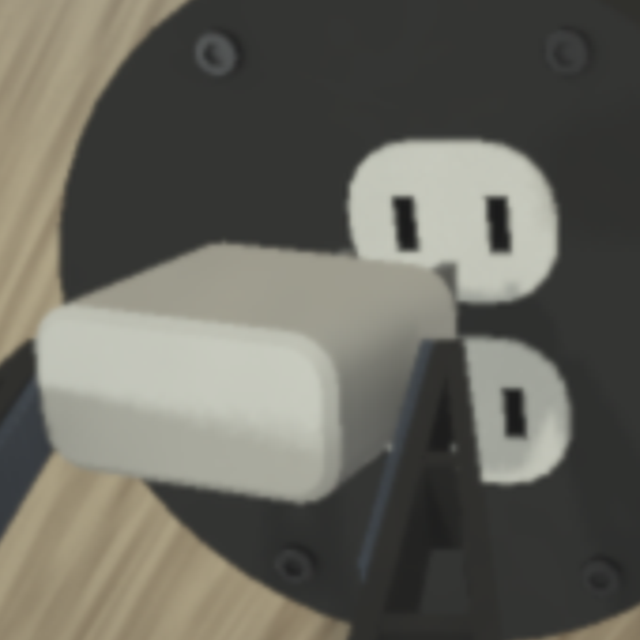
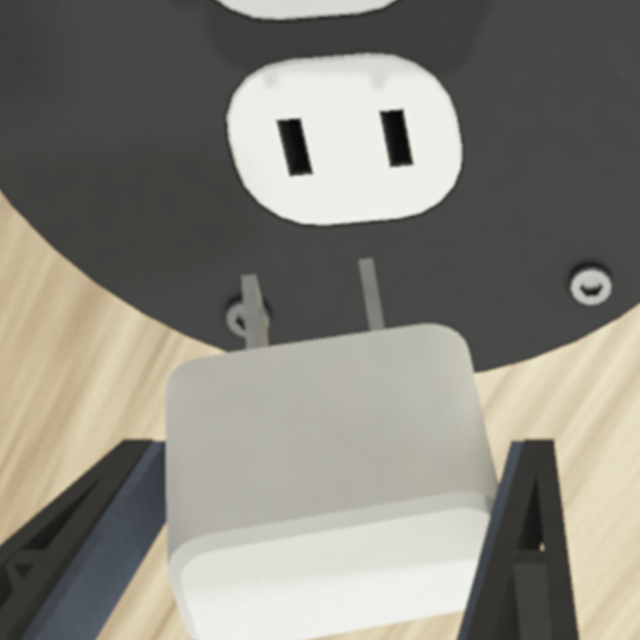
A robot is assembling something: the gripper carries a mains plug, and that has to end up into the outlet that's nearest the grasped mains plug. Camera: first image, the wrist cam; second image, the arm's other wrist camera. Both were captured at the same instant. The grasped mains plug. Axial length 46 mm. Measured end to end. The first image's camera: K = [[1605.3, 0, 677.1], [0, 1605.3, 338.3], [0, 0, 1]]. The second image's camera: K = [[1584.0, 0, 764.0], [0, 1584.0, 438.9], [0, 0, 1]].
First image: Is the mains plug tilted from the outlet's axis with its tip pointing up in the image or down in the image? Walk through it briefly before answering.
Tip at [400, 281]
30 mm back along its center line: [268, 356]
If it were straight, that would be at [313, 395]
The difference has a component of 33.9 px up in the image
At about 9.28 px/mm, that's 33.9 / 9.28 = 3.7 mm
Its rear end leans asin(3.7 / 30) = 7° that way, so its tip points down in the image
Answer: down

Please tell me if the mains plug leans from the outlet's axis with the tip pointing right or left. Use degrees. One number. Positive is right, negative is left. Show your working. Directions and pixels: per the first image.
Tip at [400, 281]
30 mm back along its center line: [268, 356]
If it were straight, that would be at [313, 395]
The difference has a component of 43.5 px left
At about 9.84 px/mm, that's 43.5 / 9.84 = 4.4 mm
Its rear end leans asin(4.4 / 30) = 8° that way, so its tip points right
Answer: 8

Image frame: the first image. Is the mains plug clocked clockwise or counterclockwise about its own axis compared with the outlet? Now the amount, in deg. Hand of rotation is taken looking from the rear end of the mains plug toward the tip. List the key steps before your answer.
Across its tip, its midline runs from [400, 255] to [401, 308]
Matched to the outlet, that would run from [399, 255] to [402, 308]
So it's rolled about 2° clockwise
Answer: clockwise, 2°

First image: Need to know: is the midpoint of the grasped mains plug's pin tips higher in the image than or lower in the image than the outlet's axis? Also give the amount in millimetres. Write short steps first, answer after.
Tip at [400, 281], outlet at [452, 224]
Gap along the axis ≈ 29.5 mm
Pushed straight in, it lands at [464, 198]
Its miss has a component of 26.4 px up in the image
Scale that way ≈ 7.16 px/mm
Offset = 26.4 / 7.16 = 3.7 mm
Answer: higher, 3.7 mm

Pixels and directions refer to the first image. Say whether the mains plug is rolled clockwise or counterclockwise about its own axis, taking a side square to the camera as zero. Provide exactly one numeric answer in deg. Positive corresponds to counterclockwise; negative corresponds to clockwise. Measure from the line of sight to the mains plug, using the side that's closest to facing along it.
-32

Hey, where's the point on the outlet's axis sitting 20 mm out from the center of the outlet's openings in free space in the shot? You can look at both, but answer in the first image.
[409, 280]

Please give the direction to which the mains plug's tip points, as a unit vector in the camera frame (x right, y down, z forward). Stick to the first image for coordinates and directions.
[0.27, -0.28, 0.92]

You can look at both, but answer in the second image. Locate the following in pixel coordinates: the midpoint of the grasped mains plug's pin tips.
[311, 287]

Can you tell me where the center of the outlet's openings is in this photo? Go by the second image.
[345, 143]

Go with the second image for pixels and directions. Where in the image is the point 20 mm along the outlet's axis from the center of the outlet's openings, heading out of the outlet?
[331, 217]

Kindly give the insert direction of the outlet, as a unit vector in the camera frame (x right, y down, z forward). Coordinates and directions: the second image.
[-0.13, -0.58, 0.80]

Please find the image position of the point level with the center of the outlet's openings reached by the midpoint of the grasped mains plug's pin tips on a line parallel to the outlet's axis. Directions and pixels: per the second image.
[334, 170]

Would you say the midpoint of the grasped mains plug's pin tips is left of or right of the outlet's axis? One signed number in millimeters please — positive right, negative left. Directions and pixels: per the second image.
-0.7

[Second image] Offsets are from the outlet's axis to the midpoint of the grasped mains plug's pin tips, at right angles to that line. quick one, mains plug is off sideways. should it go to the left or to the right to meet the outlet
to the right

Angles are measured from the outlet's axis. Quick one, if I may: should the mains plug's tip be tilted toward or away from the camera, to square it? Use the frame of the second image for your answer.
Away
